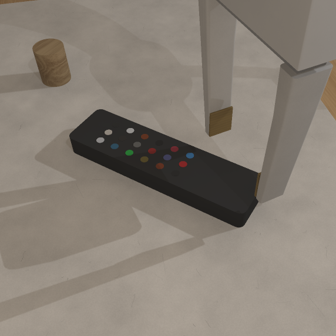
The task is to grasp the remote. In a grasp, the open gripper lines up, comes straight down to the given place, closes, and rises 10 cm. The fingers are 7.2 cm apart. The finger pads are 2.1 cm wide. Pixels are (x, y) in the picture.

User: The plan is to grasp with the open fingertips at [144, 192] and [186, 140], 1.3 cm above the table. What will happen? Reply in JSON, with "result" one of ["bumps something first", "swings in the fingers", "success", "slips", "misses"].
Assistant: {"result": "success"}
